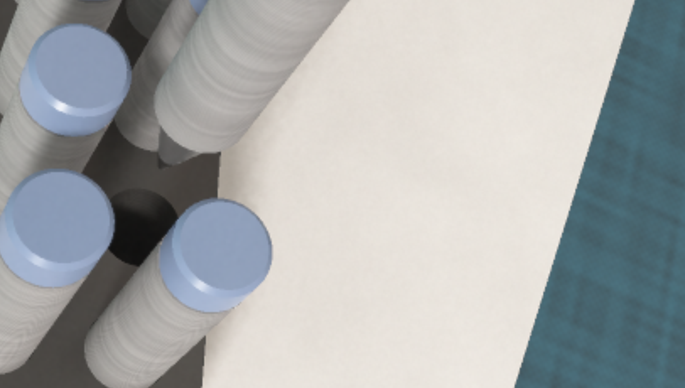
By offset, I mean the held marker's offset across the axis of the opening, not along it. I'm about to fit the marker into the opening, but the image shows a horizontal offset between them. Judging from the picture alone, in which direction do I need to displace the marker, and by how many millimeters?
Right, 4.4 mm.
